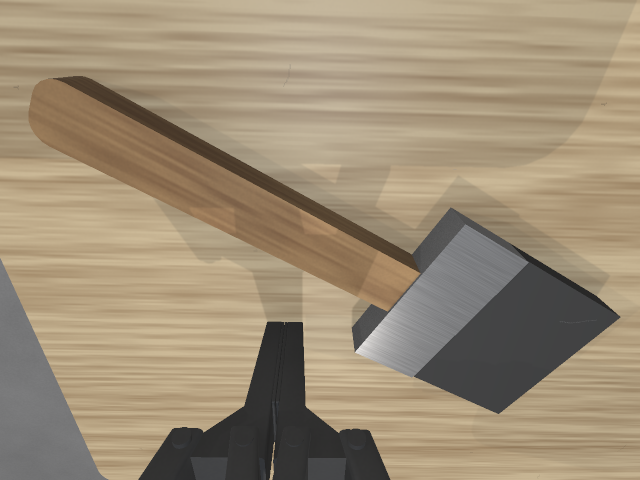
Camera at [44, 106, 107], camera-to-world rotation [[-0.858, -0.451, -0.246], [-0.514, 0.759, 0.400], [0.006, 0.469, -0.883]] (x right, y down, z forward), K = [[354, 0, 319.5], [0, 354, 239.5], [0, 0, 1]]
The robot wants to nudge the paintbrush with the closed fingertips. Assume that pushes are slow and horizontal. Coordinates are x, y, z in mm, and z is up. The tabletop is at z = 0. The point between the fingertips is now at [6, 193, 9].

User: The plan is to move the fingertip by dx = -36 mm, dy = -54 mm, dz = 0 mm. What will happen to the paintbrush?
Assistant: It slides along with almost no turn.
